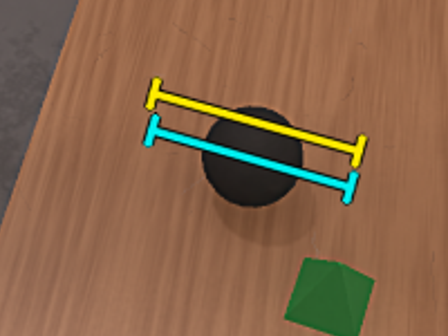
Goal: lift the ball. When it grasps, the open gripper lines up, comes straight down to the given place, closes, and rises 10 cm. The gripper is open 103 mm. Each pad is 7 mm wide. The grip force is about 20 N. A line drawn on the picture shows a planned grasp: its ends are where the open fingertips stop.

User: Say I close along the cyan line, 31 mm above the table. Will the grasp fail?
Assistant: No.
